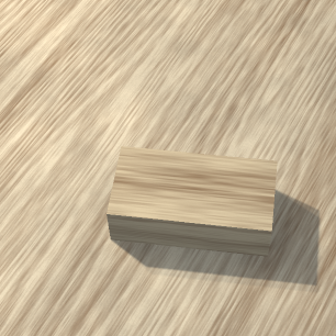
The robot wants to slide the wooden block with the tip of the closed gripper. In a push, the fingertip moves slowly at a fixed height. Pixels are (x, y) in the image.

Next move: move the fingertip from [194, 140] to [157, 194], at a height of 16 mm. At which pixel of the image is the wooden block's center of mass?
[193, 200]

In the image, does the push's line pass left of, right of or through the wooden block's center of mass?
Left of it

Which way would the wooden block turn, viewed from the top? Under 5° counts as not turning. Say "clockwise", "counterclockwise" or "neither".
counterclockwise
